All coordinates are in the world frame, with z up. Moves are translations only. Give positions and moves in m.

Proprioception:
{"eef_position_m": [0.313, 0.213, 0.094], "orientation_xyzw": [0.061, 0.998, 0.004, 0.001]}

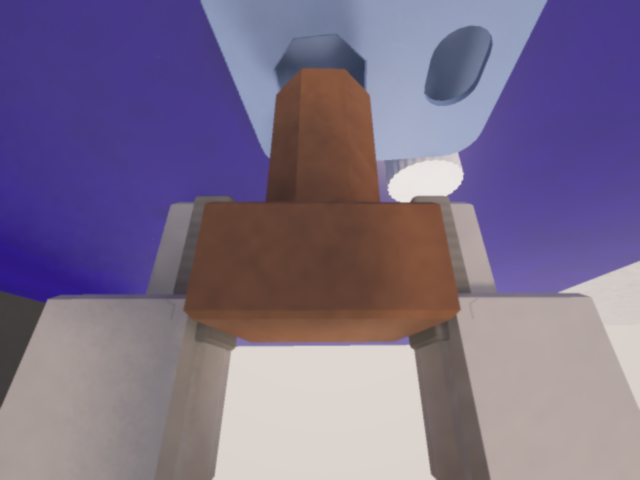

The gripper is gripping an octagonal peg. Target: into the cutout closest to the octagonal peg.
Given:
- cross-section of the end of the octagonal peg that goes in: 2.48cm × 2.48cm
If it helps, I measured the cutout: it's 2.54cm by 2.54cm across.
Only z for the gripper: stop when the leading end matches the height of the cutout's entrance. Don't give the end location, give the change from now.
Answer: [0.000, 0.000, -0.010]
